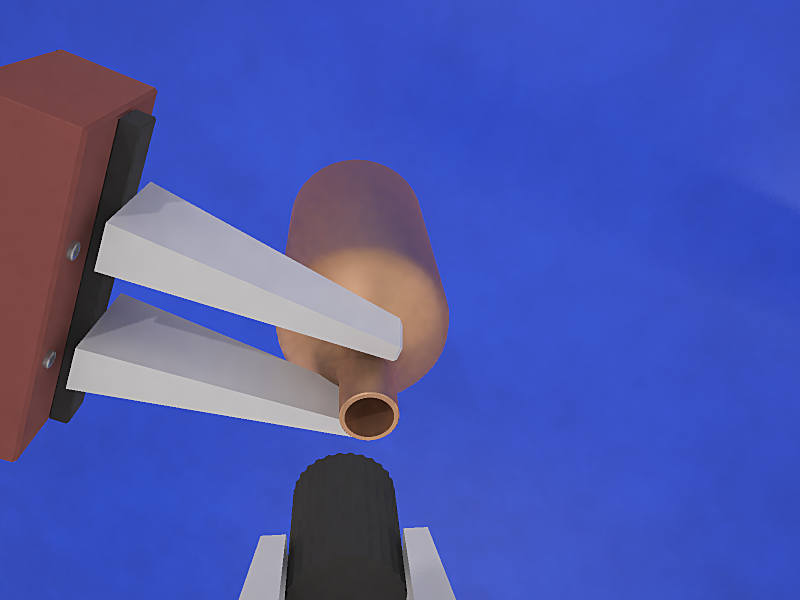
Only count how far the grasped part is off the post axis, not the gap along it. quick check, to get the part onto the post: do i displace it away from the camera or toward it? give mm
away from the camera, 0.7 mm

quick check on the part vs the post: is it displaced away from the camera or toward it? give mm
toward the camera, 0.7 mm

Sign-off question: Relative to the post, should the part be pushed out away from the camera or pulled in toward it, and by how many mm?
Out away from the camera, 0.7 mm

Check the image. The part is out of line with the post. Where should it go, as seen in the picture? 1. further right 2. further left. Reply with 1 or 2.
1

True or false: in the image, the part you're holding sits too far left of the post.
True

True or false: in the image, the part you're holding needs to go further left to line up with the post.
False

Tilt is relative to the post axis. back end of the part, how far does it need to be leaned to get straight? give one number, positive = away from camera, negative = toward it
+6°

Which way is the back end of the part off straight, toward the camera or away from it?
Toward the camera, by 6°.
